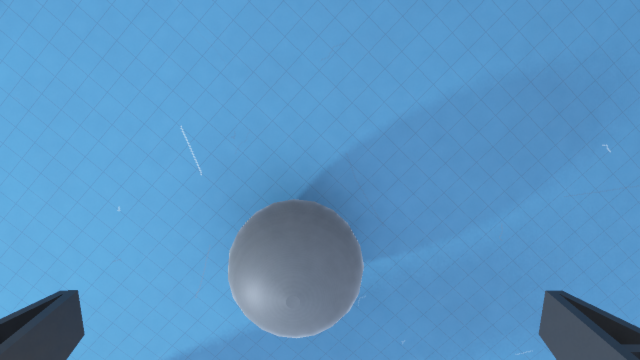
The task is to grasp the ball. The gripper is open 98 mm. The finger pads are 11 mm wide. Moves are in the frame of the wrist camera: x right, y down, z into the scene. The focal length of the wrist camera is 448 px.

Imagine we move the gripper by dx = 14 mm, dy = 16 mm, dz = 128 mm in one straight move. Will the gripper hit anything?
Yes

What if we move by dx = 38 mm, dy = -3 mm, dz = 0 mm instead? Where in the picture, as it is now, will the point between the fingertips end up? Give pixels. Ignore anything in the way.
(489, 300)
